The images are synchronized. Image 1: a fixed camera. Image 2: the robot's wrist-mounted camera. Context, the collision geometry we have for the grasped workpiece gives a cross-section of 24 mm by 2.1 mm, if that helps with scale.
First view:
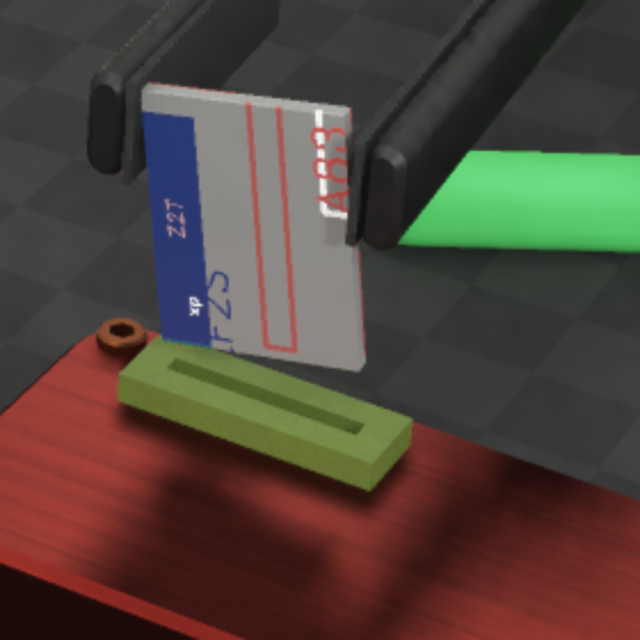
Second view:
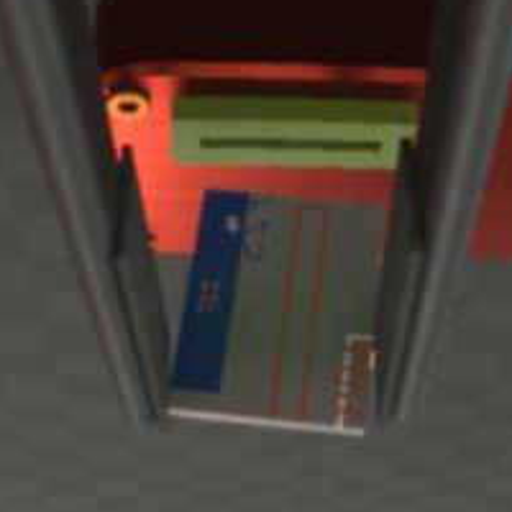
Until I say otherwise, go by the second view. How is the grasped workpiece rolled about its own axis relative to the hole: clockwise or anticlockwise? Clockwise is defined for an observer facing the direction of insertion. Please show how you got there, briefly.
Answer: Across its leading end, its midline runs from (204, 190) to (385, 209)
Matched to the hole, that would run from (204, 187) to (384, 212)
So it's rolled about 4° anticlockwise
Answer: anticlockwise
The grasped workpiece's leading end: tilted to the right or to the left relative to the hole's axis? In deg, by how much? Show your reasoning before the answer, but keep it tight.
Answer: Leading end at (294, 199)
30 mm back along its center line: (266, 407)
If it were straight, that would be at (302, 409)
The difference has a component of 35.7 px to the left
At about 8.23 px/mm, that's 35.7 / 8.23 = 4.3 mm
Its rear end leans asin(4.3 / 30) = 8° that way, so its leading end points to the right
Answer: right, 8 degrees
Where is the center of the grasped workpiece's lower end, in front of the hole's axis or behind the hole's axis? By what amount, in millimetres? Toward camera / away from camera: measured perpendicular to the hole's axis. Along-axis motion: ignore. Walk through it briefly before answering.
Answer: The second view: leading end at (294, 199), hole at (291, 144)
The first view: leading end at (262, 352), hole at (264, 395)
Let g be the gap along the axis, d the offset away from the second view's camera, and s the offset to the right in the second view
s ≈ 0.1 mm
In the second view it looks 7.3 mm out along the axis: 0.82 g + 0.57 d = 7.3
In the first view it looks 4.8 mm out along the axis: 0.83 g - 0.53 d - 0.18 s = 4.8
Solving: g = 7.3 mm, d = 2.3 mm
Answer: behind, 2.3 mm
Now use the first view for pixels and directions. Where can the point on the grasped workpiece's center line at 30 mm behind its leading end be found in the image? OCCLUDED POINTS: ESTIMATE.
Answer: (245, 114)
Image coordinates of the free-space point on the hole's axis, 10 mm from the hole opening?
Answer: (270, 323)
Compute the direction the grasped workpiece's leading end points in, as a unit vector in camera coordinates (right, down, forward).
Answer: [0.10, 0.88, 0.45]
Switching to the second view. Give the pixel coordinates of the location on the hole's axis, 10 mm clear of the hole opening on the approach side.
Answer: (293, 207)
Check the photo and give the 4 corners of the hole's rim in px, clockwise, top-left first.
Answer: (199, 137), (383, 141), (380, 152), (199, 148)
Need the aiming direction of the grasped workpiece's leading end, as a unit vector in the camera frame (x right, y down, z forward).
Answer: [0.13, -0.93, 0.36]
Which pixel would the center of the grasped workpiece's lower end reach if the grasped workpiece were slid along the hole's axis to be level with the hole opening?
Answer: (292, 153)
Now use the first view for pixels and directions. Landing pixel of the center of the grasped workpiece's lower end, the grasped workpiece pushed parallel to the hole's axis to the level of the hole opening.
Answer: (258, 406)
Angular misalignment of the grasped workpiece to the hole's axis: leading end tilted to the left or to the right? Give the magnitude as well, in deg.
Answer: right, 8 degrees
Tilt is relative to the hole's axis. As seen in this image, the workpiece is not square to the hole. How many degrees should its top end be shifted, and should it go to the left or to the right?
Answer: 8 degrees, to the right
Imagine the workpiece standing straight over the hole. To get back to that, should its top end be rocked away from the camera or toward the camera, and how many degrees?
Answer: Toward the camera, 4 degrees.
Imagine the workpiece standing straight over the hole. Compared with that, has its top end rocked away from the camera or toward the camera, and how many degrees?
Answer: Away from the camera, 4 degrees.
